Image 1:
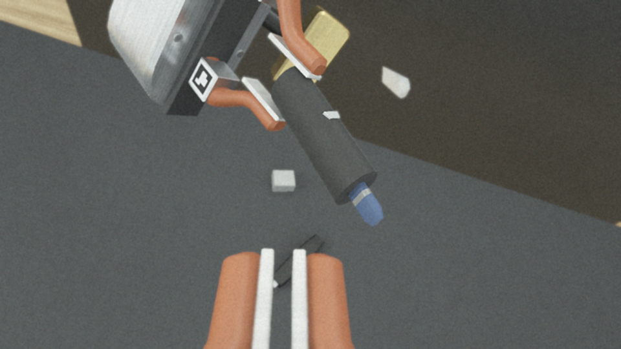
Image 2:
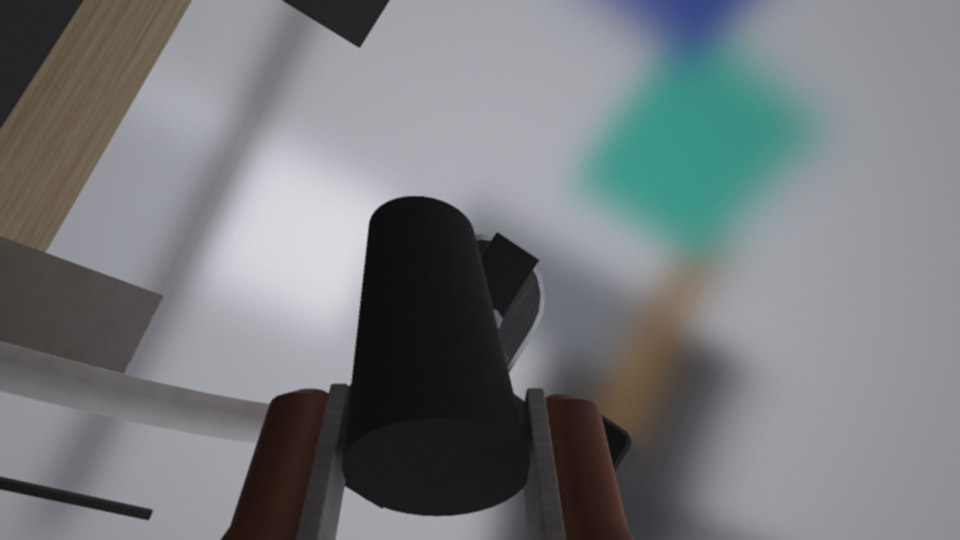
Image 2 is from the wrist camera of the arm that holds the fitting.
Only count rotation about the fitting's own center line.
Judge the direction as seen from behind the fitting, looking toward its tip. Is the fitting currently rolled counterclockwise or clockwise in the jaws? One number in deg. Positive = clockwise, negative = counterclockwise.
14

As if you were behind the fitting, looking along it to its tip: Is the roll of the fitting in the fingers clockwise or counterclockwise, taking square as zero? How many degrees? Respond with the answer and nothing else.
clockwise, 14°

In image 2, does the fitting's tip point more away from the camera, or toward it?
away

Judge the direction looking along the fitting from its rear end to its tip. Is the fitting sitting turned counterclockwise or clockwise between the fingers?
clockwise
